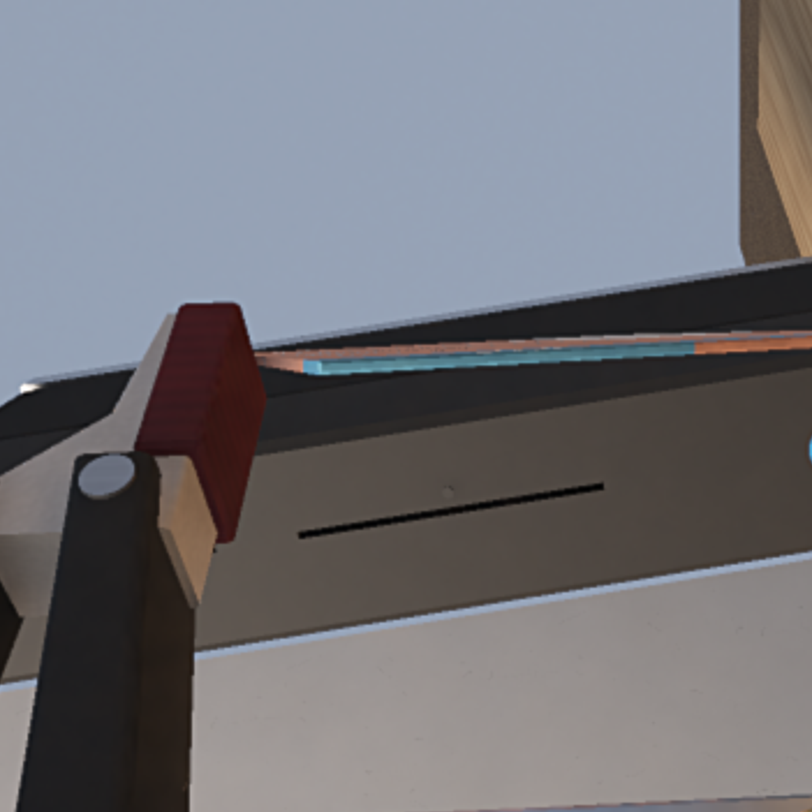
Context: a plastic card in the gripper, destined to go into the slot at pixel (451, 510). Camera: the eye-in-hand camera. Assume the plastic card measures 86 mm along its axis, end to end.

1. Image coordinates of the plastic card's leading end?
(437, 347)
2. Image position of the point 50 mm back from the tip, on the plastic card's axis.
(545, 347)
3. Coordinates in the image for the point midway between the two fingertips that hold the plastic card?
(549, 338)
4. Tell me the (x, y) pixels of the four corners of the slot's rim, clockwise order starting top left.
(302, 531), (598, 483), (599, 490), (303, 538)
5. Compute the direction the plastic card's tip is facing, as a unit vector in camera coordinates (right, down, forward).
[-0.34, 0.00, 0.94]
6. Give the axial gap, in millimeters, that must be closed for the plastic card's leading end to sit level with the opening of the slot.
42.9 mm
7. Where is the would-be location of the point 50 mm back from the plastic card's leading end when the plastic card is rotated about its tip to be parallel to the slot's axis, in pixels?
(405, 452)
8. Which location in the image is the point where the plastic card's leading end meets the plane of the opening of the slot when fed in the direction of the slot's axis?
(453, 295)
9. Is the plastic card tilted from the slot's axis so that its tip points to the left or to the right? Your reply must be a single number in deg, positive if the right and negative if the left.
-16
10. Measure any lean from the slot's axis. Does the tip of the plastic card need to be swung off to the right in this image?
Yes.
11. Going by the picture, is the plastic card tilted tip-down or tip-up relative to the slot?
tip-down
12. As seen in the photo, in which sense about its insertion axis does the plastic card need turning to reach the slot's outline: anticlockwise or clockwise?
anticlockwise
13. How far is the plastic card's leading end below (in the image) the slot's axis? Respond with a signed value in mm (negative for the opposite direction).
-38.6
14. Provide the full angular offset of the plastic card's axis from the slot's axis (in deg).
20°
